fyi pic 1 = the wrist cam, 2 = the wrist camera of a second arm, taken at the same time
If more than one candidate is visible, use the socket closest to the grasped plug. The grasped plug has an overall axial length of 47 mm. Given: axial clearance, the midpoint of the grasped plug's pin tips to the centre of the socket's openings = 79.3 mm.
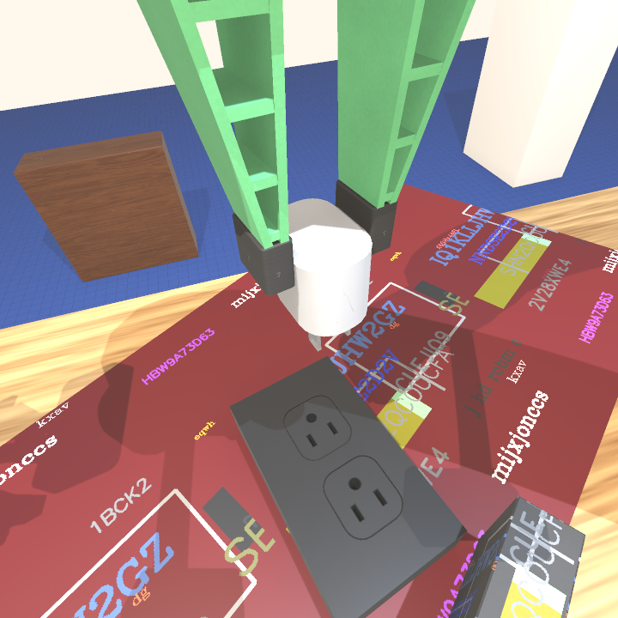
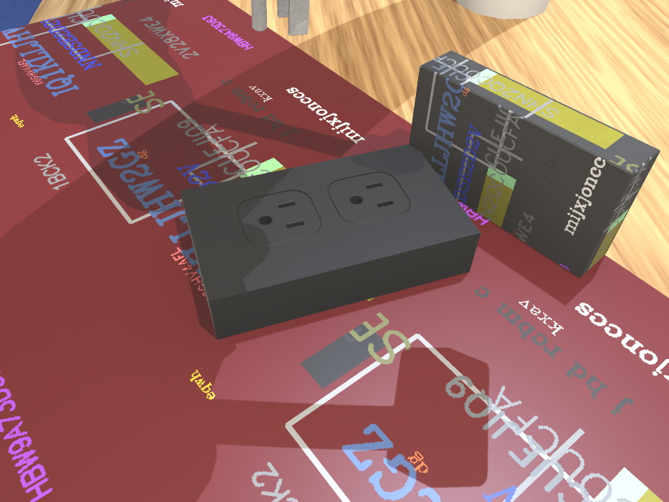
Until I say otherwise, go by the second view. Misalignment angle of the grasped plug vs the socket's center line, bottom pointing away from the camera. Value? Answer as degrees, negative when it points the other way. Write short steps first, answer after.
If it were straight, the grasped plug would be seen about 65° from end-on
It's seen about 64° from end-on
Its upper end leans 65 - 64 = 1° nearer to the camera, so its bottom points further from the camera
So: 1

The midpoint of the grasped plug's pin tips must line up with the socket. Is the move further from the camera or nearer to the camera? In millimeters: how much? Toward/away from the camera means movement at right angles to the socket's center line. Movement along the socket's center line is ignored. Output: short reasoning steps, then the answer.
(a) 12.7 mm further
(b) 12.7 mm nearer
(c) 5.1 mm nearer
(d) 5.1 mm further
The second view: bottom at [277, 26], socket at [278, 216]
The first view: bottom at [322, 328], socket at [317, 426]
Let g be the gap along the axis, d the offset away from the second view's camera, and s the offset to the right in the second view
s ≈ 3.6 mm
In the second view it looks 61.4 mm out along the axis: 0.73 g + 0.68 d - 0.01 s = 61.4
In the first view it looks 5.8 mm across the axis (right is positive): 0.98 d + 0.21 s = 5.8
Solving: g = 79.4 mm, d = 5.1 mm
So: c

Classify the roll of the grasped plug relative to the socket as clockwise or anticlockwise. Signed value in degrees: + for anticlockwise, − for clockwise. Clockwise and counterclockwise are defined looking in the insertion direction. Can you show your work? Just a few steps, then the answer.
Across its bottom, its midline runs from [252, 29] to [301, 24]
Matched to the socket, that would run from [252, 29] to [301, 24]
So it's rolled about 0°
So: 0

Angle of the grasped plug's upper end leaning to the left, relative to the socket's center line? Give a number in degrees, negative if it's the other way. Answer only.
-3
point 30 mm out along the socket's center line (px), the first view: [313, 395]
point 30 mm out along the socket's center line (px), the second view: [274, 158]
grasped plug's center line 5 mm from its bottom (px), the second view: [277, 11]
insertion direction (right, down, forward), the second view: [-0.02, 0.69, 0.73]
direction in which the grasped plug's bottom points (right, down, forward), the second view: [-0.07, 0.68, 0.73]
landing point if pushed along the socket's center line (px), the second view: [286, 207]
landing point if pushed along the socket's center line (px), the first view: [328, 429]

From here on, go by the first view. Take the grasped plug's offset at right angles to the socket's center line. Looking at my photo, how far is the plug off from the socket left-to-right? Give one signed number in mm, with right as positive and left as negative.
+5.9 mm

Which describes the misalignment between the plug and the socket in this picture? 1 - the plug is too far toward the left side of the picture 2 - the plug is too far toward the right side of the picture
2
